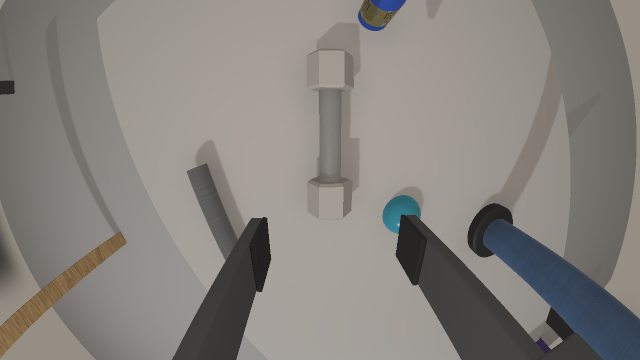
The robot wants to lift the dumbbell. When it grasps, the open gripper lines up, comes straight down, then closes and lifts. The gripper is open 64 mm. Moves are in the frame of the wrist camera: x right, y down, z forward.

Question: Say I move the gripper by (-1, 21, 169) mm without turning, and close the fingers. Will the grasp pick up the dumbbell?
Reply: No

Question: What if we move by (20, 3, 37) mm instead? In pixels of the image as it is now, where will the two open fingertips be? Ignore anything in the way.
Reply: (312, 230) and (407, 226)

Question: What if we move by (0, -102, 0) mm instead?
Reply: (274, 43) and (391, 46)

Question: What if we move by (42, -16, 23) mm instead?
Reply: (349, 202) and (447, 199)

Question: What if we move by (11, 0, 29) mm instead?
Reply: (297, 227) and (399, 224)
